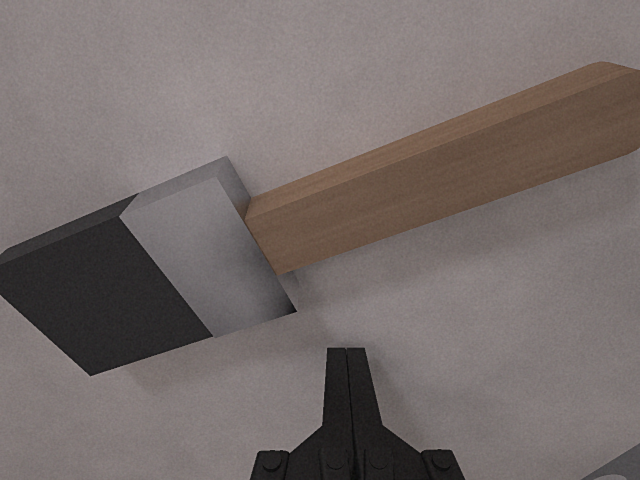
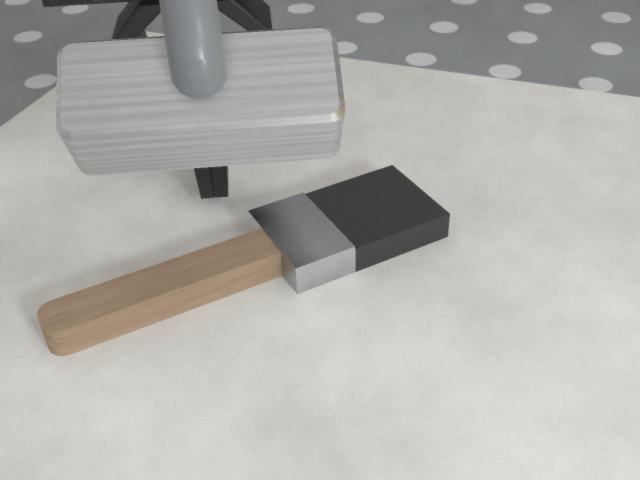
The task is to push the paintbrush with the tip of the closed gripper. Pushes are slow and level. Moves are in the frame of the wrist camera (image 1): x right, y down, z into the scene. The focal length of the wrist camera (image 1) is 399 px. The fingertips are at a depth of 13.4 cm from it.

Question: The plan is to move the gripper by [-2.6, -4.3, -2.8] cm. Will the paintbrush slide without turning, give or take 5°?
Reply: Yes.
